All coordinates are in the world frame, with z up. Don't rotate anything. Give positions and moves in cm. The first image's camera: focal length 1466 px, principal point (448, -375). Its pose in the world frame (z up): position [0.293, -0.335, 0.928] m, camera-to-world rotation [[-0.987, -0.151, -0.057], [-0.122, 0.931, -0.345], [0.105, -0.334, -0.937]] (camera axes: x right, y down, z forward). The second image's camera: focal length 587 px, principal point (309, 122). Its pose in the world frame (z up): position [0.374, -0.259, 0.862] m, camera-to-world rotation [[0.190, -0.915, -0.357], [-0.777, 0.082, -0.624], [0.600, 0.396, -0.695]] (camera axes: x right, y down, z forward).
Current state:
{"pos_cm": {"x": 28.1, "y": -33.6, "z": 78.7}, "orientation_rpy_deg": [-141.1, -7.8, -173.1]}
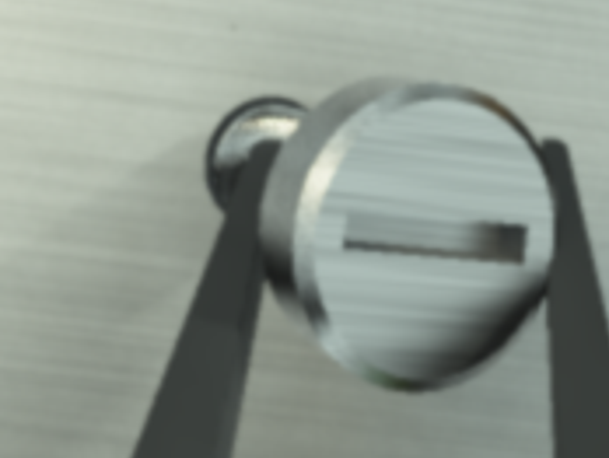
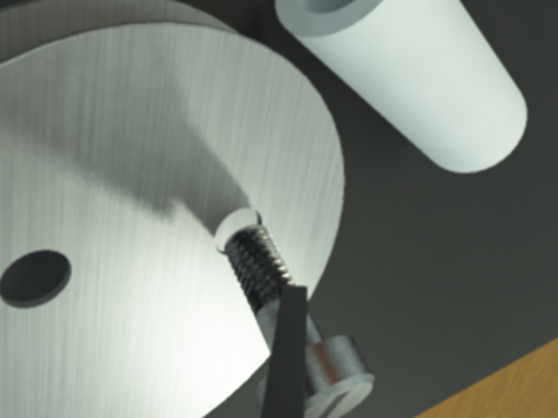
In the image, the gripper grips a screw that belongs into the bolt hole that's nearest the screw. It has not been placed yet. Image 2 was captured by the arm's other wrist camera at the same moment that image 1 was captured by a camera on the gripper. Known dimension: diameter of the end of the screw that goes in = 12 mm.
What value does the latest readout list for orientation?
[-141.1, -7.8, -173.1]
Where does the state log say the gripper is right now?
{"x": 28.1, "y": -33.6, "z": 78.7}
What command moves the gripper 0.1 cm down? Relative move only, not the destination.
{"x": 0.0, "y": 0.0, "z": -0.1}
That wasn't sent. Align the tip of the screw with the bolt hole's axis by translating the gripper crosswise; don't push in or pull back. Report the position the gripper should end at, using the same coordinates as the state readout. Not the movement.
{"x": 28.1, "y": -33.6, "z": 78.7}
